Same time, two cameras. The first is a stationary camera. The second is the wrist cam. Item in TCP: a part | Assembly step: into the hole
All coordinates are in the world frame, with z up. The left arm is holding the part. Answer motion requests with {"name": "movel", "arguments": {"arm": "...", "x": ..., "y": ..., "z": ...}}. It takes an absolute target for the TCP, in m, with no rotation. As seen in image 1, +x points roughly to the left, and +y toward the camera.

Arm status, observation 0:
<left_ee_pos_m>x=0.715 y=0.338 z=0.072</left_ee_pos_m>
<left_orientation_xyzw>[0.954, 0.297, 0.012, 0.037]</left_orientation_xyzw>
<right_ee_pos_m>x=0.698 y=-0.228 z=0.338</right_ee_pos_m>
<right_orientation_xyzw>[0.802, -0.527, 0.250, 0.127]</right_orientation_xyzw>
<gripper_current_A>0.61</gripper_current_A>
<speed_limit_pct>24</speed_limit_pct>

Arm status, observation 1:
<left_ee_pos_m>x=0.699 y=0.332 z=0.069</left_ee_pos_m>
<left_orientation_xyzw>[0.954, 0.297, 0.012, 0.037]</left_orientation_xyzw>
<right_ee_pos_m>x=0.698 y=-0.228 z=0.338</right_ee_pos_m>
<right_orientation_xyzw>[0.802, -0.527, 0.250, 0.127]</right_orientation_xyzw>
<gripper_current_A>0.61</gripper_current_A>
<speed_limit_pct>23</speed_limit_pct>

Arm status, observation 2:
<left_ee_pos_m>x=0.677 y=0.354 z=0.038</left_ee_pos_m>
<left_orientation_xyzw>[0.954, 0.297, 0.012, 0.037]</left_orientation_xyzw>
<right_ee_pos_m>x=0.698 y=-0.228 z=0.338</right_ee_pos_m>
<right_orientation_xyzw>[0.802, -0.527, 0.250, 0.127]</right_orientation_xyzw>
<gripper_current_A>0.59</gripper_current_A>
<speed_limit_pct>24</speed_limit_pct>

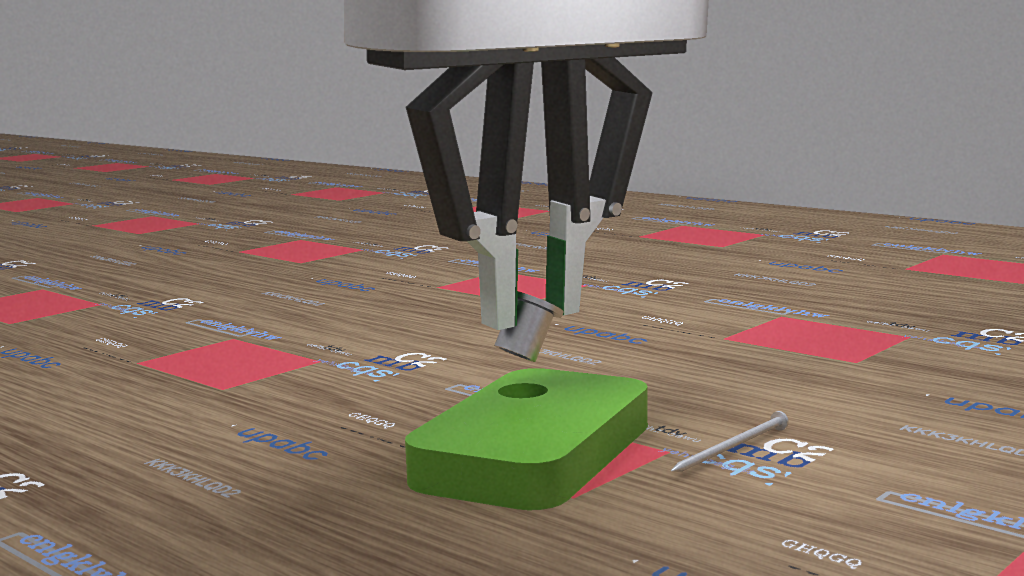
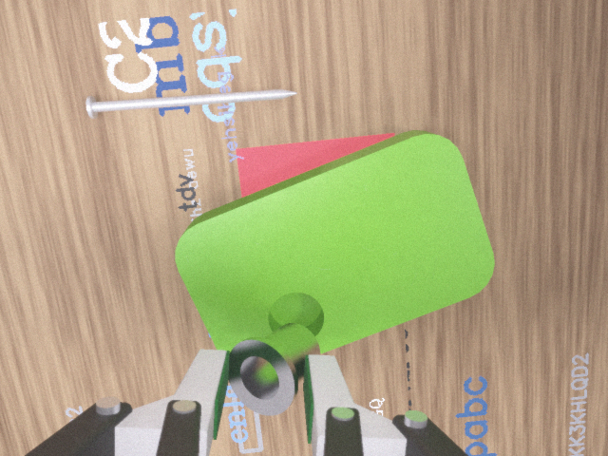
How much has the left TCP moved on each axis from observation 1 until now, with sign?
x=-0.022 y=0.022 z=-0.031
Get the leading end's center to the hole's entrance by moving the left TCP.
{"name": "movel", "arguments": {"arm": "left", "x": 0.675, "y": 0.357, "z": 0.026}}
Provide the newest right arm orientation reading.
[0.802, -0.527, 0.250, 0.127]
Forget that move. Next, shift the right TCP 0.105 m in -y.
{"name": "movel", "arguments": {"arm": "right", "x": 0.698, "y": -0.333, "z": 0.338}}
